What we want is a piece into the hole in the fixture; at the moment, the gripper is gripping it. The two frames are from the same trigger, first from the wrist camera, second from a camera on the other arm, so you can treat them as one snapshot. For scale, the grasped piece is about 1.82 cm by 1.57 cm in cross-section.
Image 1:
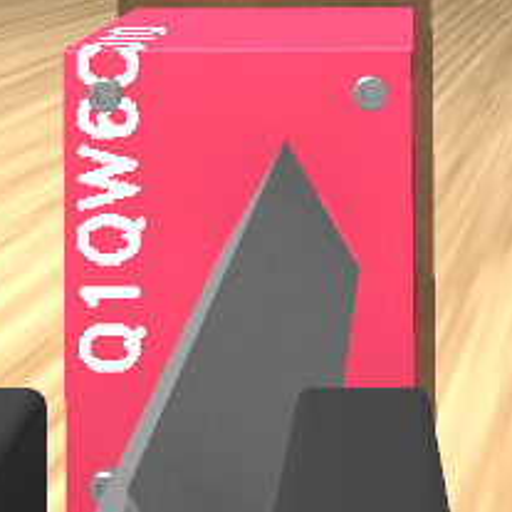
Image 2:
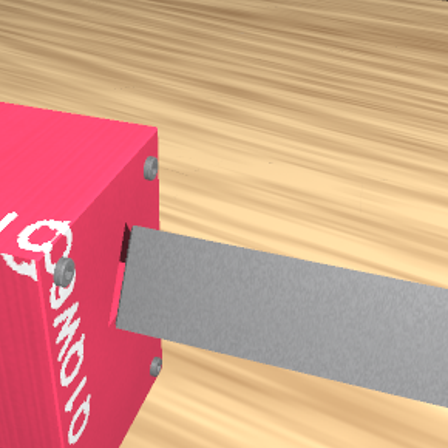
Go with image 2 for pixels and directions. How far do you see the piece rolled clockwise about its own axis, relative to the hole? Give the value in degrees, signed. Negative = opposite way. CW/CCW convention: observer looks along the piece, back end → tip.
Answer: 0
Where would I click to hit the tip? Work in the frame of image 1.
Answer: (286, 224)
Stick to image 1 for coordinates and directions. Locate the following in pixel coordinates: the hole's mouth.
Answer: (286, 220)
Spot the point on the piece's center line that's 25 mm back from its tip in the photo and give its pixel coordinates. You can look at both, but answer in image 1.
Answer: (258, 304)
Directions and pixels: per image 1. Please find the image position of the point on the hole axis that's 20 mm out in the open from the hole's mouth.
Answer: (266, 280)
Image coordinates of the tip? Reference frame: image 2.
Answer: (133, 273)
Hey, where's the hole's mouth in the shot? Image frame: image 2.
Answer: (128, 272)
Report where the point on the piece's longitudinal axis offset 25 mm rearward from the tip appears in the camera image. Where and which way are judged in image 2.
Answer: (268, 303)
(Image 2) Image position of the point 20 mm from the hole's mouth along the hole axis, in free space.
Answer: (235, 295)
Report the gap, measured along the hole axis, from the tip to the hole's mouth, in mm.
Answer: 0.9
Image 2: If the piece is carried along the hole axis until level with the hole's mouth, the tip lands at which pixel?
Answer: (128, 272)
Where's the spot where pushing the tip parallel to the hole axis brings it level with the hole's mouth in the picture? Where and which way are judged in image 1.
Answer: (287, 221)
